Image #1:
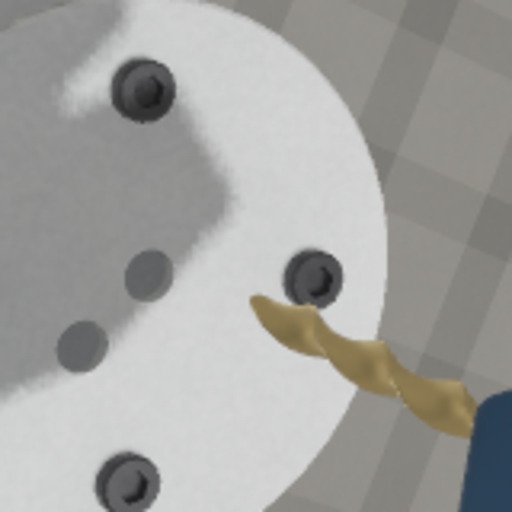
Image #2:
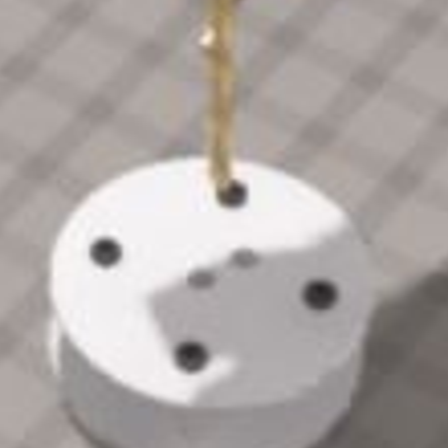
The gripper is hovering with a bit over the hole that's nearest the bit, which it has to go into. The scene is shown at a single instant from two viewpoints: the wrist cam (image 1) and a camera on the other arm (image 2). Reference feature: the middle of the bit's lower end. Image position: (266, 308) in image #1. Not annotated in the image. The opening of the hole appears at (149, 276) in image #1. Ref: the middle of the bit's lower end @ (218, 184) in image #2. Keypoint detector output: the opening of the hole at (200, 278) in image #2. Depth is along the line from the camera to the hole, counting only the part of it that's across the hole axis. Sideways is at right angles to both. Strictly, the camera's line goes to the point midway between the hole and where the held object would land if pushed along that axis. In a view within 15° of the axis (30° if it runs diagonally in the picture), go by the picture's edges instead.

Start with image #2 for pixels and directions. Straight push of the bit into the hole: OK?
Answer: Not yet. Swing the bit's back end 4° to the right and 7° toward the viewer, pivoting on its leading end. Move the bit 1.2 mm to the left and 1.8 mm away from the viewer. Then slide it straight in.
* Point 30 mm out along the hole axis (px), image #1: (331, 347)
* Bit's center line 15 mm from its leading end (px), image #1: (381, 369)
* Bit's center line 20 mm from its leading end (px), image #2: (220, 69)
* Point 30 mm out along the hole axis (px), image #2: (213, 138)
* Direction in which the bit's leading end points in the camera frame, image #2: [0.07, 0.69, 0.72]
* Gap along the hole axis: 22.8 mm
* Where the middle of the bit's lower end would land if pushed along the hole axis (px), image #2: (208, 288)
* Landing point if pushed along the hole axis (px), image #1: (133, 257)
